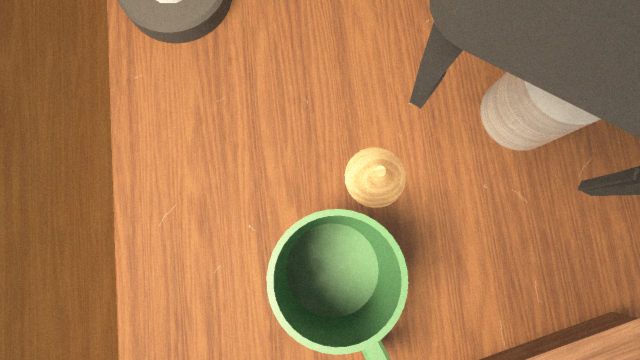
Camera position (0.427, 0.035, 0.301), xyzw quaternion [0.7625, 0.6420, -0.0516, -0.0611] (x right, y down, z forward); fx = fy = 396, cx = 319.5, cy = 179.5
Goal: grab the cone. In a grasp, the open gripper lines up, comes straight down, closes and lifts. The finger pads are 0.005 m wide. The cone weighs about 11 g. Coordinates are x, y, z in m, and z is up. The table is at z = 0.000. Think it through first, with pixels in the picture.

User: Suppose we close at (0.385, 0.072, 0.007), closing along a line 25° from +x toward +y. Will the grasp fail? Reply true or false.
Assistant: Open fingertips: (329, 136) and (389, 221)
Their height above the table: 0.007 m
Way in: clear.
The fingers overlap it by 0.010 m from their tips.
They meet a corner or a slope.
That's too steep for friction to hold.
Answer: true
